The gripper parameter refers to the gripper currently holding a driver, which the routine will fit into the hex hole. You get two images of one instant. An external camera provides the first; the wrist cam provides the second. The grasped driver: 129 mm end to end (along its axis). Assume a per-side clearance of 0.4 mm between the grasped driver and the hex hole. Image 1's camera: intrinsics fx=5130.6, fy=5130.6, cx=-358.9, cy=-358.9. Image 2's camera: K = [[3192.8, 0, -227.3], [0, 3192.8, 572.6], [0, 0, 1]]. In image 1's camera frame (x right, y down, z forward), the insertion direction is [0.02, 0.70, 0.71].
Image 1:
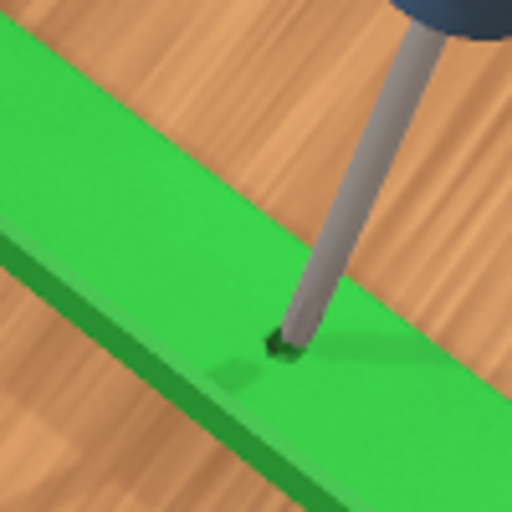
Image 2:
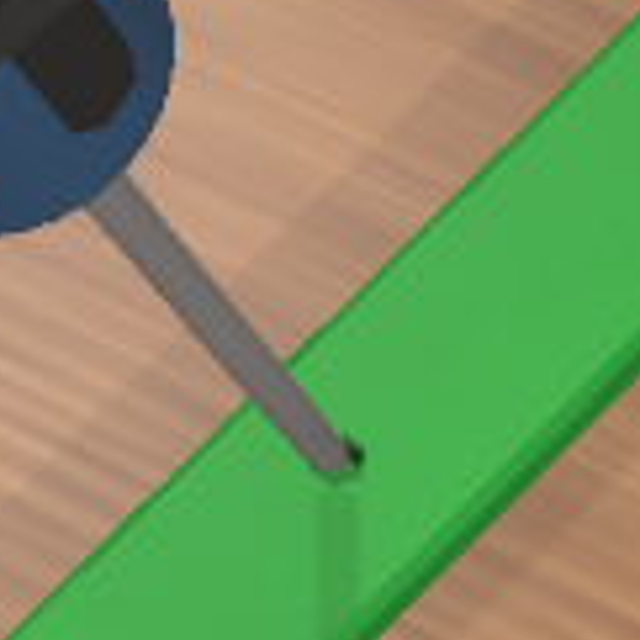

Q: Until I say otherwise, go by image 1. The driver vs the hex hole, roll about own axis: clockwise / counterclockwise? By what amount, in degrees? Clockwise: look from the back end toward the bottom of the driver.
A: Hard to tell from this view: somewhere between 24° clockwise and 8° counterclockwise. A closer look or another angle would help.

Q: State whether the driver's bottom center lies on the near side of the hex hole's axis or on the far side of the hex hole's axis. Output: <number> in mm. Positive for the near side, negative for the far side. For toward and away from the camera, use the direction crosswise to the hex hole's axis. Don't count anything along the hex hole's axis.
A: 1

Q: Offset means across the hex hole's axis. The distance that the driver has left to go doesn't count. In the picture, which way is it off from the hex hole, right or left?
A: right

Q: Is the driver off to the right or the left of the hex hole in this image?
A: The right

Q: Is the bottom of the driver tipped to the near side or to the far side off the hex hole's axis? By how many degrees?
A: Far side, 11°

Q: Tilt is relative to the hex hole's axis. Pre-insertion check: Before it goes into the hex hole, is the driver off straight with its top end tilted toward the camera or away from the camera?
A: Its top end is tilted 11° toward the camera.

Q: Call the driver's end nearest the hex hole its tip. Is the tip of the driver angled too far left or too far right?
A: Too far left

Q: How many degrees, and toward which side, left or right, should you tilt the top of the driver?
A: 8 degrees, left
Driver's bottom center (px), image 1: (296, 332)
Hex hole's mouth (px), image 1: (285, 343)
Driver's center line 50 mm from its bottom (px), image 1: (405, 83)
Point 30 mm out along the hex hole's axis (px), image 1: (309, 139)
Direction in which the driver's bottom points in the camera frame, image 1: [-0.08, 0.53, 0.84]
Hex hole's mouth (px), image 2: (337, 459)
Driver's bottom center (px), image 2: (327, 455)
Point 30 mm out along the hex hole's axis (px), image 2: (326, 287)
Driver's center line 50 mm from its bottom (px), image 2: (140, 232)
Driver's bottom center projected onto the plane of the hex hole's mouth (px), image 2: (328, 469)
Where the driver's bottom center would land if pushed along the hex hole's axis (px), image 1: (294, 350)

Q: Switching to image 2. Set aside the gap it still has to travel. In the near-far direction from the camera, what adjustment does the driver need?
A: Move it farther from the camera.

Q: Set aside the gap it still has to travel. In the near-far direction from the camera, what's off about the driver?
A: It's too near the camera.

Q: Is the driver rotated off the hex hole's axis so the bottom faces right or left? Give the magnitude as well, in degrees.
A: Right, 12°

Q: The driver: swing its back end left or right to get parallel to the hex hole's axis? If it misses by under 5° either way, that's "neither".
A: Right
